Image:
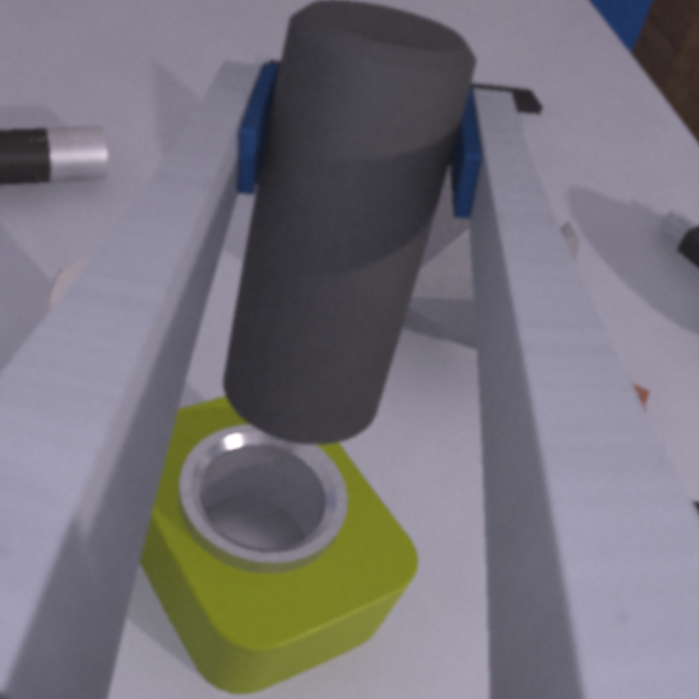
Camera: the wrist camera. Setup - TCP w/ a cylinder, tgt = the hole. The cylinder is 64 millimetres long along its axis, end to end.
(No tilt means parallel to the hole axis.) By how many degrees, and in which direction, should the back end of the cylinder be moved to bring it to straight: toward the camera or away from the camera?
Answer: 11°, toward the camera
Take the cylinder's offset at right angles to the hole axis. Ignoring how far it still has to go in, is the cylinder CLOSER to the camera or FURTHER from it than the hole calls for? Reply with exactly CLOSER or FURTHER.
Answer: CLOSER
